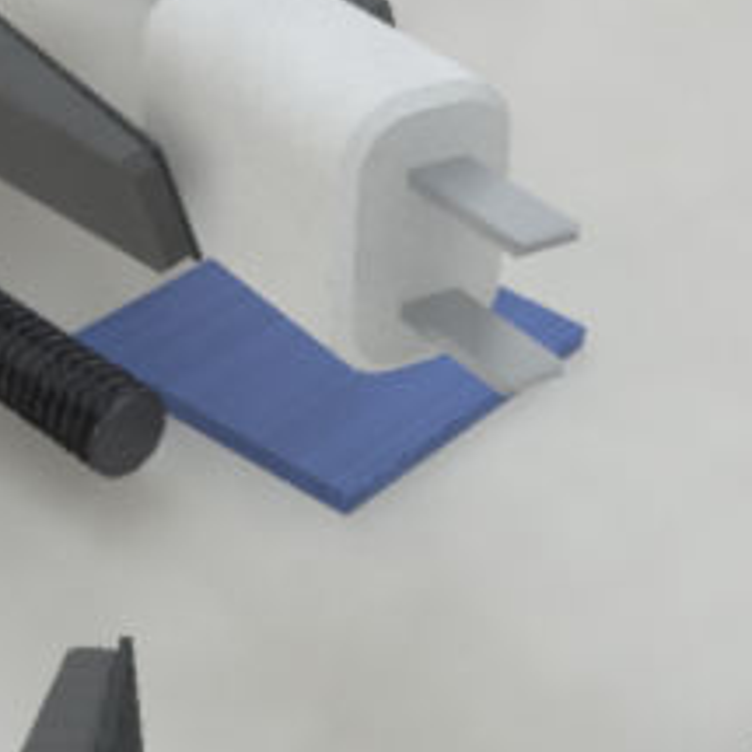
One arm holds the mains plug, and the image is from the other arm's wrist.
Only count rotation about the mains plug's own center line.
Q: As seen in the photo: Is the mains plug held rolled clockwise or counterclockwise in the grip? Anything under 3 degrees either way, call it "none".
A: clockwise

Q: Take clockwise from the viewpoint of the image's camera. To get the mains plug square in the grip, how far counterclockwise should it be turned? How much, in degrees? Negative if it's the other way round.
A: 20

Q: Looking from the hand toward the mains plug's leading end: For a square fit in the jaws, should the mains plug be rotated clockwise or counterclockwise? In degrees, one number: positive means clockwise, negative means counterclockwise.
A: 20
